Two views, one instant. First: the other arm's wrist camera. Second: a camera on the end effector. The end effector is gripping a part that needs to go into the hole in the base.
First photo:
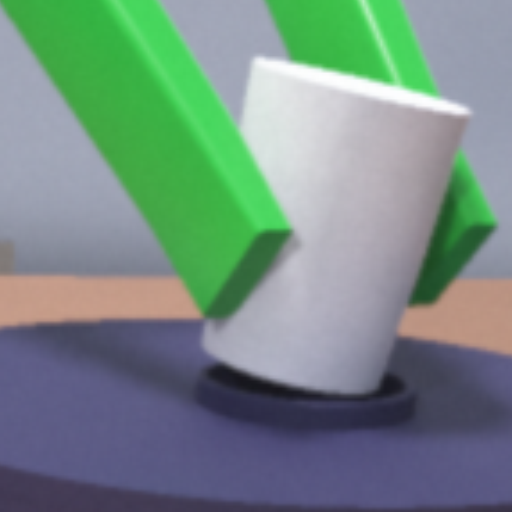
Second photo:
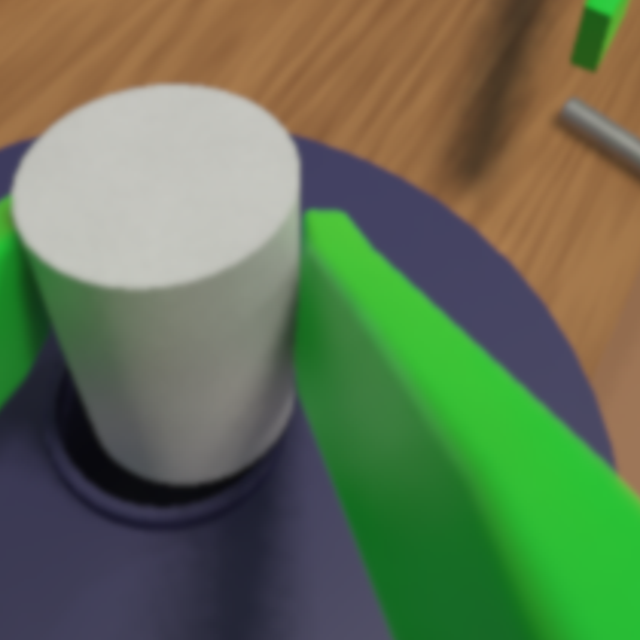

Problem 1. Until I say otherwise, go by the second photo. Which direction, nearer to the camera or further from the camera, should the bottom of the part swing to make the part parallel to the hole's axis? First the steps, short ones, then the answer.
If it were straight, the part would be seen about 28° from end-on
It's seen about 35° from end-on
Its upper end leans 35 - 28 = 7° further from the camera, so its bottom points nearer to the camera
Final answer: Further
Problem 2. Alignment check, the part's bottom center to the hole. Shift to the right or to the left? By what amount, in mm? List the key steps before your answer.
Bottom at x=194, y=393, hole at x=168, y=401
Gap along the axis ≈ 2.5 mm
Pushed straight in, it lands at x=193, y=402
Its miss has a component of 25.0 px to the right
Scale that way ≈ 7.37 px/mm
Offset = 25.0 / 7.37 = 3.4 mm
Final answer: 3.4 mm left
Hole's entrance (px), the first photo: x=306, y=378
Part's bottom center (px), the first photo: x=289, y=363
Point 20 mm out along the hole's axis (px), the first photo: x=317, y=246
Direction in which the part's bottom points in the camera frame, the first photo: [-0.22, 0.92, 0.31]
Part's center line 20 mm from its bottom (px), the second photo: x=178, y=300
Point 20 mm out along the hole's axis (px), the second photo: x=169, y=325
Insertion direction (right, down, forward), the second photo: [-0.14, 0.65, 0.75]
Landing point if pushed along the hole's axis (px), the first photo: x=288, y=380
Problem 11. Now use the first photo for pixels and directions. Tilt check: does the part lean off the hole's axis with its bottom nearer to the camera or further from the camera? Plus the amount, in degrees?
1 degree further
